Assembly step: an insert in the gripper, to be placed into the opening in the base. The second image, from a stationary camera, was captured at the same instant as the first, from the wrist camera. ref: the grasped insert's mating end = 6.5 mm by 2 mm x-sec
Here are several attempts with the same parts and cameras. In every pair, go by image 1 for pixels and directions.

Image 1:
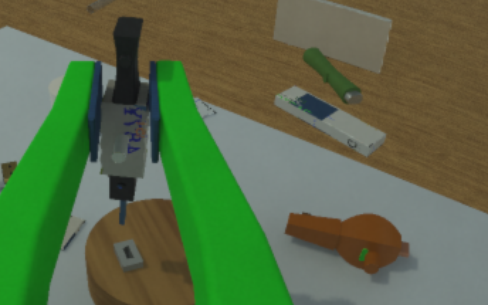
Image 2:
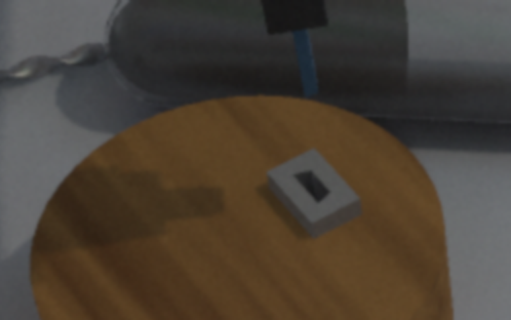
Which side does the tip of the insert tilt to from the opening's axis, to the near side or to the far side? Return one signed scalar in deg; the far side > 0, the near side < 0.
-1
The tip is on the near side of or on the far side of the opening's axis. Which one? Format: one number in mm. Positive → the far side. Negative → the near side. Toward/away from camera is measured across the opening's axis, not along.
-0.6
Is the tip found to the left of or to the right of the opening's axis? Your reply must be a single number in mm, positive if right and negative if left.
-1.9
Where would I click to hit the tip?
[122, 219]
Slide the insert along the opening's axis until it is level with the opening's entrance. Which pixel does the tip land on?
[123, 253]

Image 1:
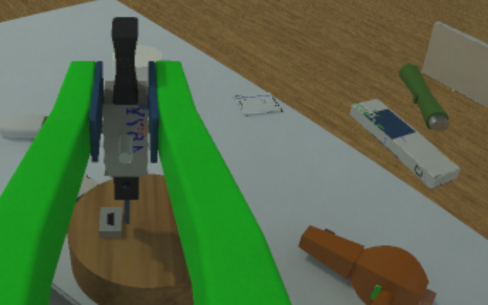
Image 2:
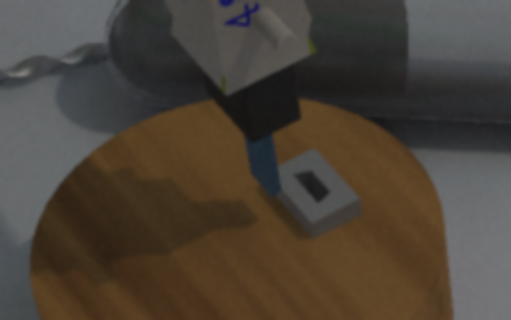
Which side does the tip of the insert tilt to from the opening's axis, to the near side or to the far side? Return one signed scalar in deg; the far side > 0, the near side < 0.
0
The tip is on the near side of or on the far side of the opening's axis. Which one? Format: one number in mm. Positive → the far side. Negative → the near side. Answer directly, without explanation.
-2.5
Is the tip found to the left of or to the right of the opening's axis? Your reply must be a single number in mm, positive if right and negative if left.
+6.3
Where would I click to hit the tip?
[127, 218]
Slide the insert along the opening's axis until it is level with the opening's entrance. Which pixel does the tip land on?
[127, 223]
